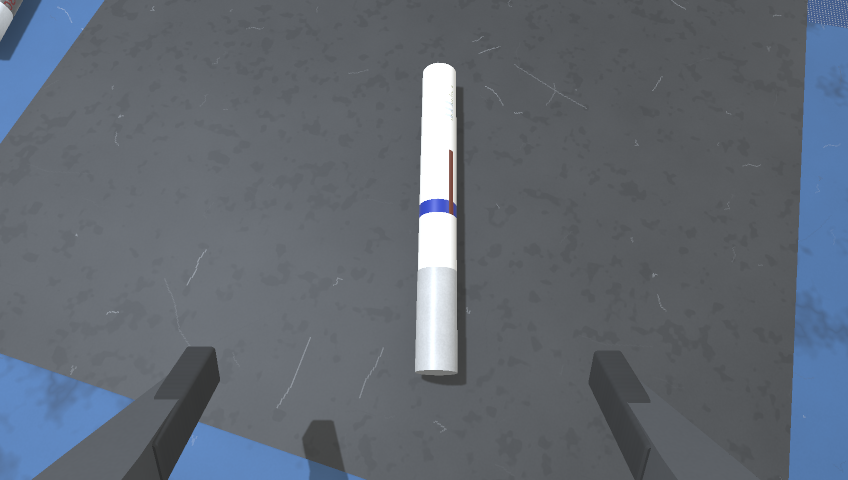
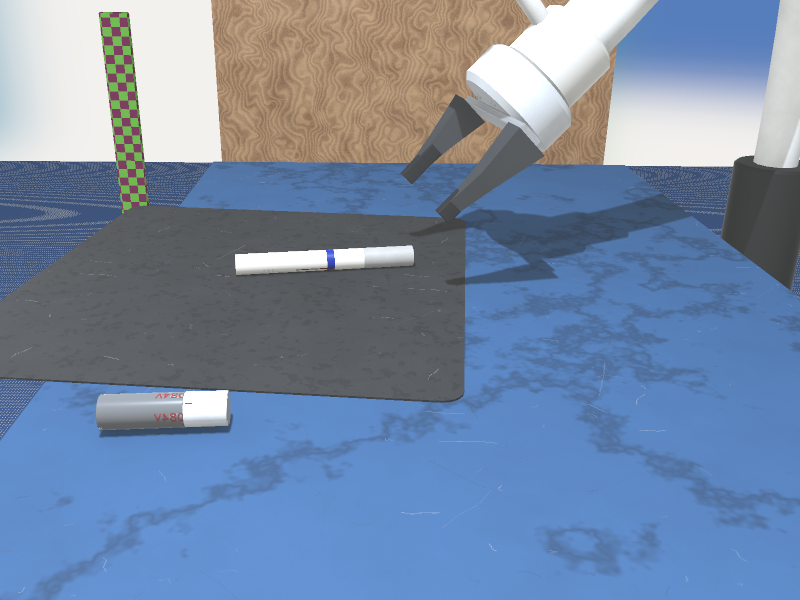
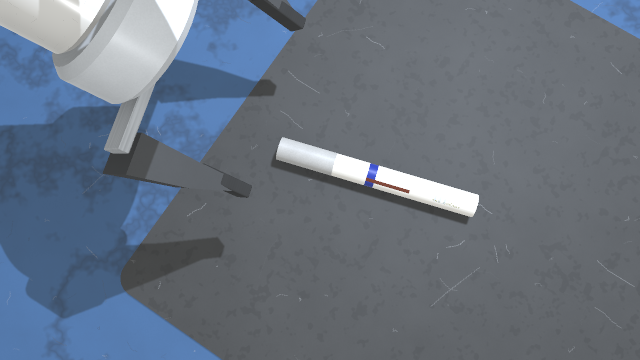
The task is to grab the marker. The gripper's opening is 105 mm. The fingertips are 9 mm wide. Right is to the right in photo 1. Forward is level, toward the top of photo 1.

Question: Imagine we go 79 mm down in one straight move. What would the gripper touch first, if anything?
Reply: The table
